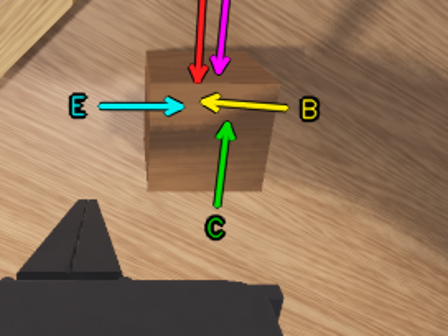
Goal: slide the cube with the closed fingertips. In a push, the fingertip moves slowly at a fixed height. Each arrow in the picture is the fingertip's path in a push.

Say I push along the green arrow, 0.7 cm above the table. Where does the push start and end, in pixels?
From (217, 205) to (227, 124)

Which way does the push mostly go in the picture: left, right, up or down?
up

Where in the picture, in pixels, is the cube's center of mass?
(199, 116)

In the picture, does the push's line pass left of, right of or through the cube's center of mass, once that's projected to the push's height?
Right of it

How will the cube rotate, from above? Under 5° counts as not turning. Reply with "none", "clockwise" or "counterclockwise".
counterclockwise
